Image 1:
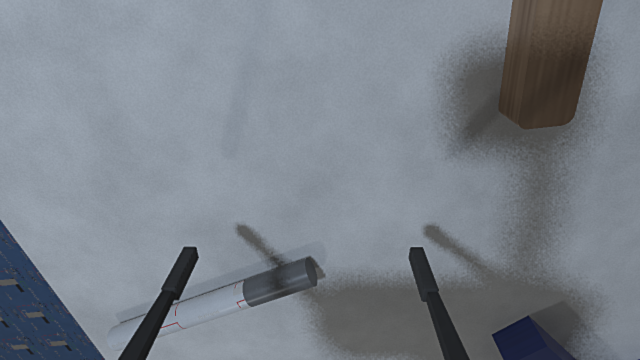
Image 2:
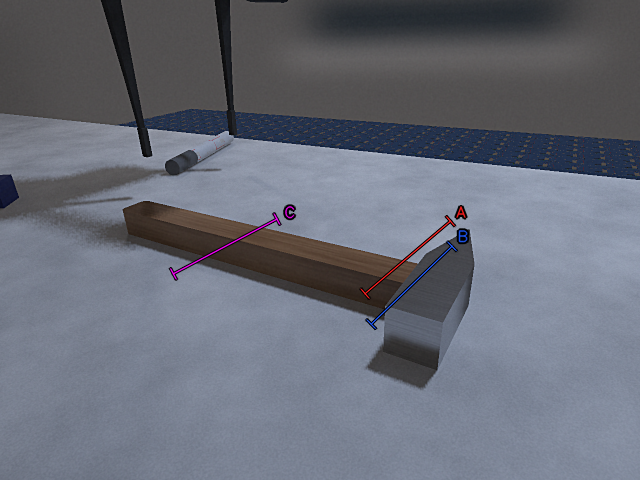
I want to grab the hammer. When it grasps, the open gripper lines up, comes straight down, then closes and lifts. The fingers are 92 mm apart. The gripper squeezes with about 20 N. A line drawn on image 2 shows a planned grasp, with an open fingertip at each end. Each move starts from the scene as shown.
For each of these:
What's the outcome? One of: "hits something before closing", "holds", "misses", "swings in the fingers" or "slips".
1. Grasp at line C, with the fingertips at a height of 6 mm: swings in the fingers
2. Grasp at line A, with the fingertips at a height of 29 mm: misses
